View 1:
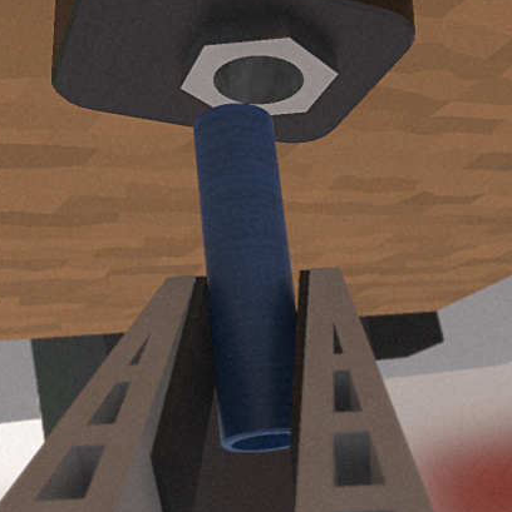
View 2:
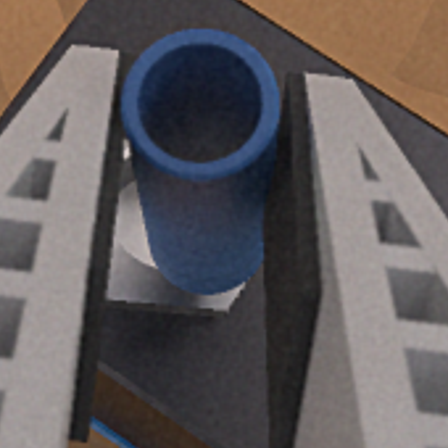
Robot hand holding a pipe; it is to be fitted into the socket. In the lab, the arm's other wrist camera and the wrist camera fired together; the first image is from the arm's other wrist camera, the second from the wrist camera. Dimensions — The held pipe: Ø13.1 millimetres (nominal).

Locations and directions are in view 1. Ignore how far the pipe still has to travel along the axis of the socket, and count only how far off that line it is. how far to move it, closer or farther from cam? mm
farther, 5.9 mm
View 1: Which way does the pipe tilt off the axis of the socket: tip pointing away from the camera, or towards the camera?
Away
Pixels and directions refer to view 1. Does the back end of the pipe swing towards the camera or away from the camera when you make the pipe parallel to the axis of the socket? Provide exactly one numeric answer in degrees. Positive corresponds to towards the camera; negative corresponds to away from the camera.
-3
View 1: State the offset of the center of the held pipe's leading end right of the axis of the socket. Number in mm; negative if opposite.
-4.4
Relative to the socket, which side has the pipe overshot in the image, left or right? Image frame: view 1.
Left
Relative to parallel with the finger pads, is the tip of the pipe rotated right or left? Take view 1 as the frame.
Left
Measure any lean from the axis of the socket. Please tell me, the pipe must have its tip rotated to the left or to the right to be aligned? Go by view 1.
To the right.
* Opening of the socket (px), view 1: (258,81)
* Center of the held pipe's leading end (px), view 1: (233,125)
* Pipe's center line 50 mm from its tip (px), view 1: (265,422)
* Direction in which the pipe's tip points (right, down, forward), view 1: [-0.12, -0.93, 0.35]
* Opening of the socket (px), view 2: (174,204)
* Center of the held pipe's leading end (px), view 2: (207,236)
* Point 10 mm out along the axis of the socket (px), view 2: (179,181)
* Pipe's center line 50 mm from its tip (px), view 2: (200,111)
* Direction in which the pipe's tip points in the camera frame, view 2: [0.11, 0.23, 0.97]
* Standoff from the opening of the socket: 12.0 mm
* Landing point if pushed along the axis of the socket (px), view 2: (199,261)
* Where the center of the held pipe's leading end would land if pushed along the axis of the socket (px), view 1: (232,62)
